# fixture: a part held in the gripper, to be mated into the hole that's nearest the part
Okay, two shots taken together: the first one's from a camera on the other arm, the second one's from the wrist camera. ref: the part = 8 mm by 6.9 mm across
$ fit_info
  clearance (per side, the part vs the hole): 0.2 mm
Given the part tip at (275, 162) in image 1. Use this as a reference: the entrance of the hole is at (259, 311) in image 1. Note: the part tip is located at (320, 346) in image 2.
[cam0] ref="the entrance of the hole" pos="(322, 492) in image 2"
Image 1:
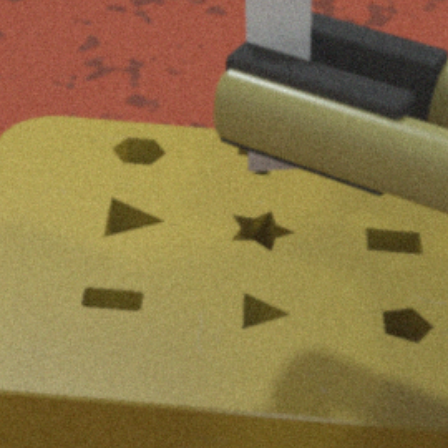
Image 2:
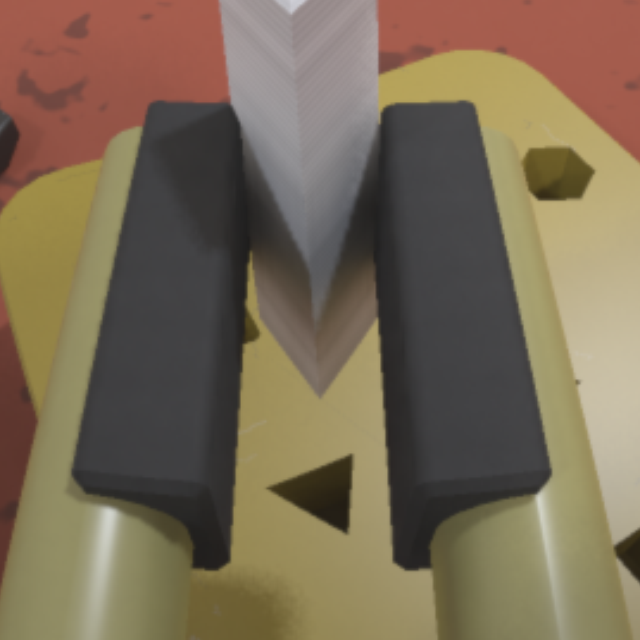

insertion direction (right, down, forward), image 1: [-0.06, 0.75, 0.66]
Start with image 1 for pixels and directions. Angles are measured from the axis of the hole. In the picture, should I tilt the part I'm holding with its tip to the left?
Yes
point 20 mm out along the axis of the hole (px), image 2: (323, 403)
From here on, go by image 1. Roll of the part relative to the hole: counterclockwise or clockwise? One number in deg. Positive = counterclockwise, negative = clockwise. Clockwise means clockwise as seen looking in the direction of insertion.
-25.6
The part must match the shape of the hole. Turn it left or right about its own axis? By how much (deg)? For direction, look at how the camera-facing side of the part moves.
25.6° right
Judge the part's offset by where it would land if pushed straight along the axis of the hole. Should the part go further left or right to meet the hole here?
right
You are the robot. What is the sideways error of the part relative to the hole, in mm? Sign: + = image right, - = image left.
-1 mm
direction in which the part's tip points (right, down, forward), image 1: [0.05, 0.76, 0.65]
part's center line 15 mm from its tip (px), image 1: (276, 64)
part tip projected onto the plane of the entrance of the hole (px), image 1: (255, 311)
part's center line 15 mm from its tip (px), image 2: (308, 192)
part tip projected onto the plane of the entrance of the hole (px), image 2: (319, 486)
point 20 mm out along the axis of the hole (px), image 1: (273, 208)
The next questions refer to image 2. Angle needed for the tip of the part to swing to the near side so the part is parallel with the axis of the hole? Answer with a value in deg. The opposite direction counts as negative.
-5.9
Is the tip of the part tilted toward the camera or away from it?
toward
